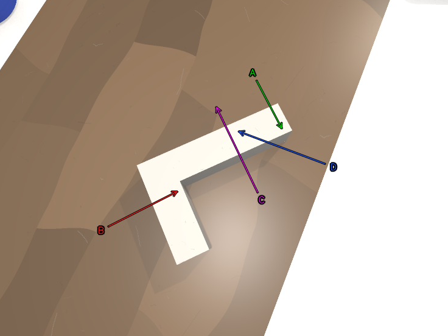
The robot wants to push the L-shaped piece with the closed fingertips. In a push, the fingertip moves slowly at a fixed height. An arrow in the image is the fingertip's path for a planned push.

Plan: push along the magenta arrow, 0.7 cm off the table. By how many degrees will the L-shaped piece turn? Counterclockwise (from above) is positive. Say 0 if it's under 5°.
48
